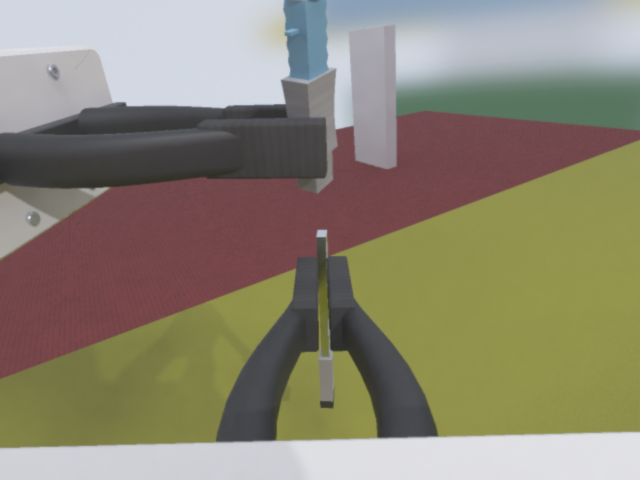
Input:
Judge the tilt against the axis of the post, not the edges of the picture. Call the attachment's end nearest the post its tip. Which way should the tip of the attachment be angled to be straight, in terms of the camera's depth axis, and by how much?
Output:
Toward the camera, 13°
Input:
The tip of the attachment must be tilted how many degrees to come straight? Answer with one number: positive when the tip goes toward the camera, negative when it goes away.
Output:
+13°
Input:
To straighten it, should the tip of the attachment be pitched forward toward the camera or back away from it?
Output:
The tip should be pitched forward toward the camera.
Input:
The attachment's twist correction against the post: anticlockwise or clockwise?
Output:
The twist correction is anticlockwise.
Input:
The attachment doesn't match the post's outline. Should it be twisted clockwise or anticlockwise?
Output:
anticlockwise
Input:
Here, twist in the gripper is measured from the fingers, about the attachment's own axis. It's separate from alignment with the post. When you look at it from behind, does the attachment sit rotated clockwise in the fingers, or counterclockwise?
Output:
clockwise
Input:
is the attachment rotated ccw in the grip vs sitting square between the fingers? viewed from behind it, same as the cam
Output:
no
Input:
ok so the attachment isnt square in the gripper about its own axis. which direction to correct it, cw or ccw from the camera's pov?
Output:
ccw
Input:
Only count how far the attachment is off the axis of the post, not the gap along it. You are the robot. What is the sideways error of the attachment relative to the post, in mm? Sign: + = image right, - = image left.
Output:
-1.6 mm
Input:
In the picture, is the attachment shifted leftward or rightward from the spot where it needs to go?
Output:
It's shifted leftward.
